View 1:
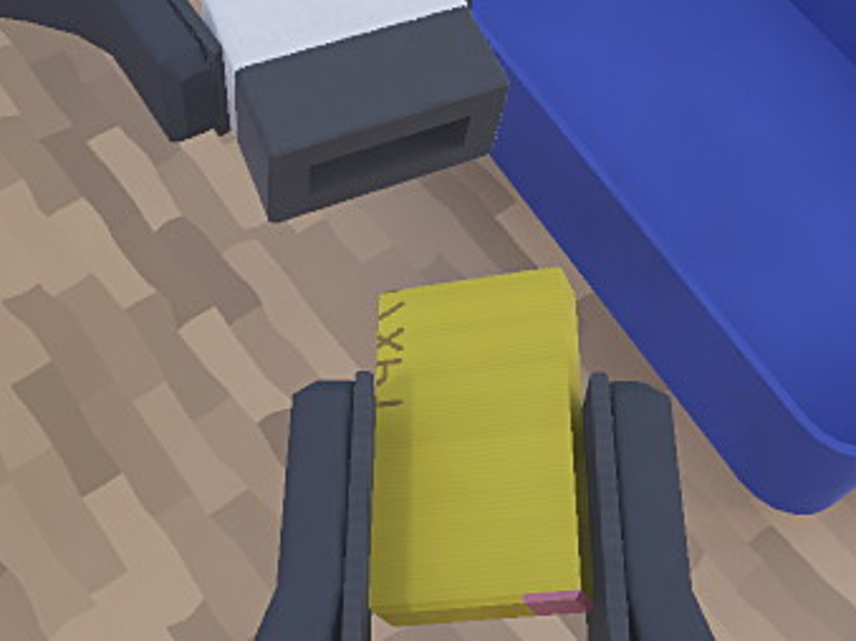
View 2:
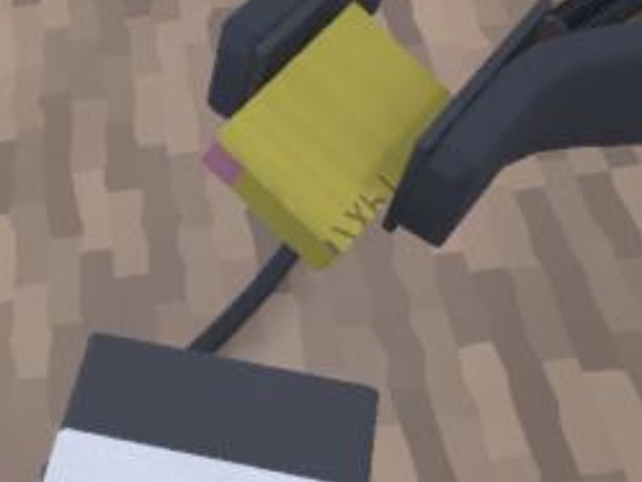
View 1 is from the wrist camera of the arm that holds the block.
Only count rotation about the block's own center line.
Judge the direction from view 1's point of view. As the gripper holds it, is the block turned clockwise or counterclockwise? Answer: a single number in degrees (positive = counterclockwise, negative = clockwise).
18

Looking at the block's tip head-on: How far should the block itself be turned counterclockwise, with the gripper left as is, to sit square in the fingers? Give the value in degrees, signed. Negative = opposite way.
18
